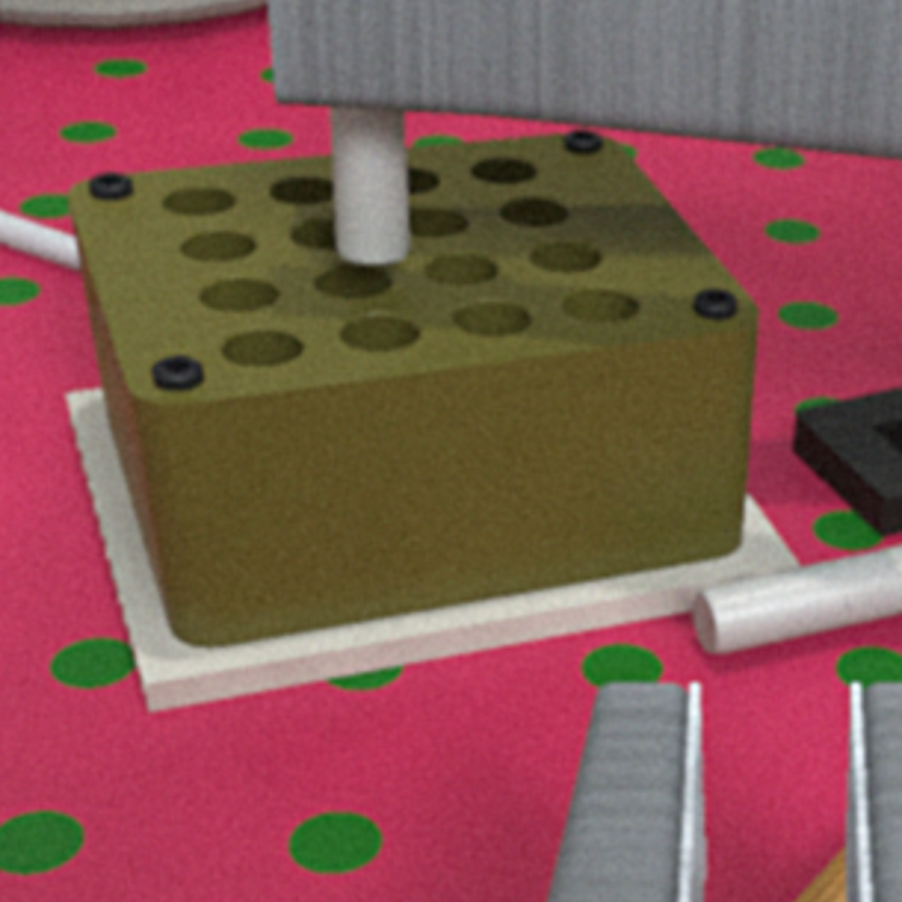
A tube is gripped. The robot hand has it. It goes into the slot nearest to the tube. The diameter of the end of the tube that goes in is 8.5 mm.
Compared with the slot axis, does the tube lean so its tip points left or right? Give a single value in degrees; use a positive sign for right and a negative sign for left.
-2

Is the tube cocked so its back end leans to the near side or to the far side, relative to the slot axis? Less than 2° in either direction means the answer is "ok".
far side

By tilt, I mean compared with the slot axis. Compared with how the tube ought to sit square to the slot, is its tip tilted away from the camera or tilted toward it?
Toward it

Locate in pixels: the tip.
x=373, y=255

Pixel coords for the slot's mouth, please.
x=352, y=280

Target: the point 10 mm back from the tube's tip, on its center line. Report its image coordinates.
x=369, y=169

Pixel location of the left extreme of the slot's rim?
x=314, y=281

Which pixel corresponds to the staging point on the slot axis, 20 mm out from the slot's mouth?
x=339, y=118

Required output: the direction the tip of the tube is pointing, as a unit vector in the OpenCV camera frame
[-0.06, 0.88, 0.47]

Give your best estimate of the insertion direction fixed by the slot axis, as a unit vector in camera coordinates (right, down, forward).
[-0.07, 0.76, 0.65]

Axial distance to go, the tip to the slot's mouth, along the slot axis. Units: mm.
3.4 mm

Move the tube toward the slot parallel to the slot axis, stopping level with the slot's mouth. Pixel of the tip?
x=375, y=281

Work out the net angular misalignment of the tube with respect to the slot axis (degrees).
13
